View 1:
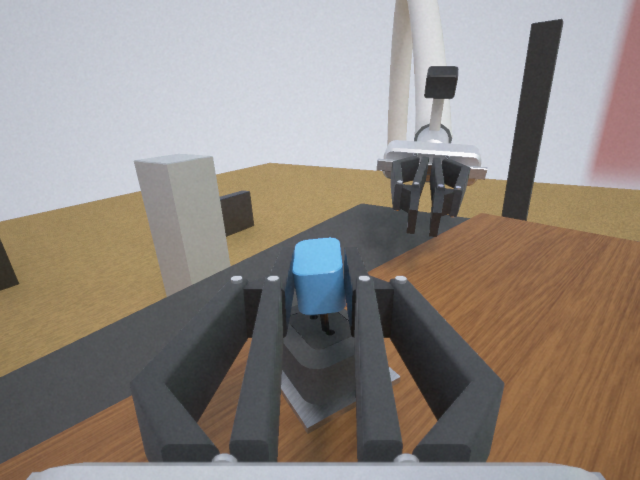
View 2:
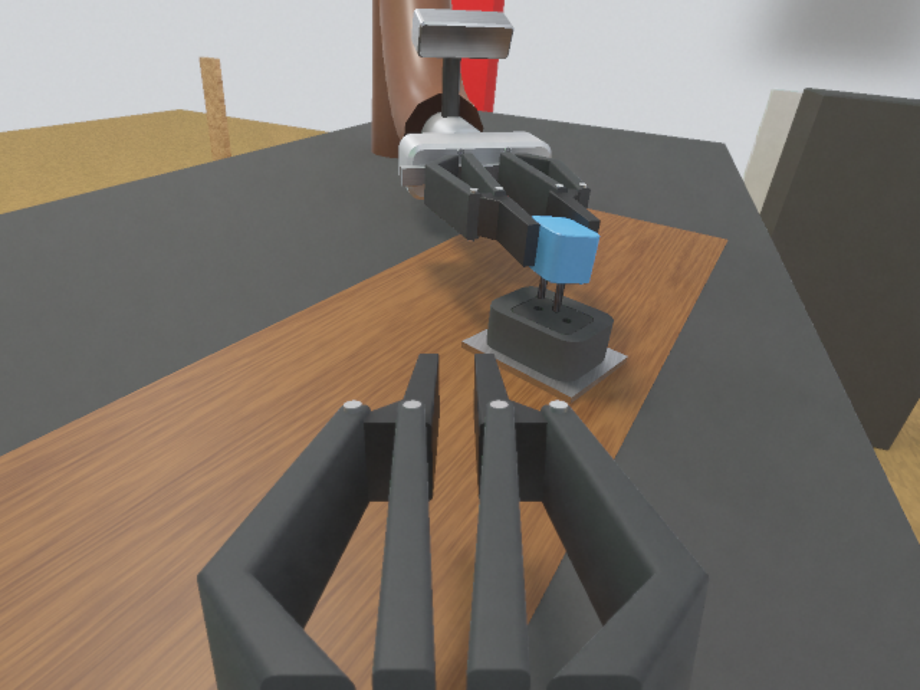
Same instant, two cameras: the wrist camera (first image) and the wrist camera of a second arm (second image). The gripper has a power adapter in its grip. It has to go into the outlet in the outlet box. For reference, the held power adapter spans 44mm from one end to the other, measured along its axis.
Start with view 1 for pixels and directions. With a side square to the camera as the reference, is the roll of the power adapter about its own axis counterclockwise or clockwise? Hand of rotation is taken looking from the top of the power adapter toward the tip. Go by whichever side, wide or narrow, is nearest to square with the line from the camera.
clockwise
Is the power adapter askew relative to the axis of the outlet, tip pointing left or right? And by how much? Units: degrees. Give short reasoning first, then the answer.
Tip at (325, 319)
30 mm back along its center line: (319, 276)
If it were straight, that would be at (323, 274)
The difference has a component of 3.5 px left
At about 1.79 px/mm, that's 3.5 / 1.79 = 2.0 mm
Its top leans asin(2.0 / 30) = 4° that way, so its tip points right
Answer: 4° right
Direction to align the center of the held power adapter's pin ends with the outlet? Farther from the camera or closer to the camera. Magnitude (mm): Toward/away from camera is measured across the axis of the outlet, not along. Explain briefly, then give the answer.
View 1: tip at (325, 319), outlet at (321, 324)
View 2: tip at (547, 304), outlet at (552, 314)
Let g be the gap along the axis, d the offset away from view 1's camera, and s the offset to the right in view 1
s ≈ 2.5 mm
In view 1 it looks 2.9 mm out along the axis: 0.82 g + 0.58 d = 2.9
In view 2 it looks 4.9 mm out along the axis: 0.9 g - 0.37 d - 0.22 s = 4.9
Solving: g = 5.1 mm, d = -2.3 mm
Answer: 2.3 mm farther
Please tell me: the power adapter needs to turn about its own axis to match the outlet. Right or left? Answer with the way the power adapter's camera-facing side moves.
right
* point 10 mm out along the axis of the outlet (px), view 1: (320, 310)
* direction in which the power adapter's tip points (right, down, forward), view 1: [0.11, 0.90, 0.43]
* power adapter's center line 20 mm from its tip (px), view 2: (554, 269)
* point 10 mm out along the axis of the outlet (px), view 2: (555, 298)
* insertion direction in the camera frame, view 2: [-0.08, 0.86, 0.50]
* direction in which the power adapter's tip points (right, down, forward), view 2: [-0.12, 0.90, 0.42]
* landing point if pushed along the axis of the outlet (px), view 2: (546, 313)
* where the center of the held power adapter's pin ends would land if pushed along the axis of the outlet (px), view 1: (325, 326)
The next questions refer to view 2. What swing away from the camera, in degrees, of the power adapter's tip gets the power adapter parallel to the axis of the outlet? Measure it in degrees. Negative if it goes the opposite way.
+5
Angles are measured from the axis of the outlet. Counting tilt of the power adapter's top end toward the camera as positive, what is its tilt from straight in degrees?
-5°
